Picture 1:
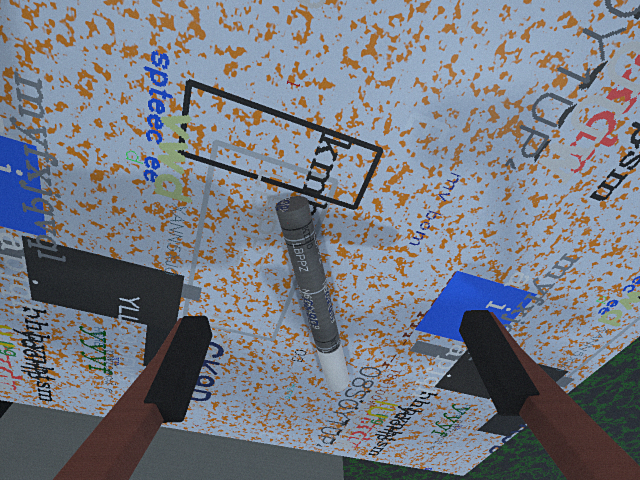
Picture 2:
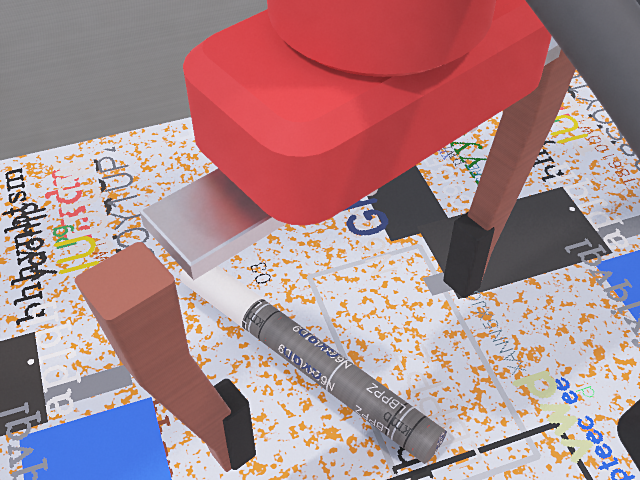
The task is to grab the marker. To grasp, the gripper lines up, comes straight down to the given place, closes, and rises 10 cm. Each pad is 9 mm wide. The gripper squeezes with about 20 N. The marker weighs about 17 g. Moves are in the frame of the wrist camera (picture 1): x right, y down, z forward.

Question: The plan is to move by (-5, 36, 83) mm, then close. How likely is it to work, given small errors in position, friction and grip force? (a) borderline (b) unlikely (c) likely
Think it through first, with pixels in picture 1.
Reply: Open fingertips: (244, 348) and (397, 345)
Their height above the table: 6 mm
Way in: clear.
The fingers overlap it by 10 mm from their tips.
Width at the pads: 17 mm
Once gripped, the pads press on it head-on.
Weight: about 17 g
Center of mass: (319, 309), 34 mm horizontally from the middle of where it's gripped
The pads can hold that.
Answer: c
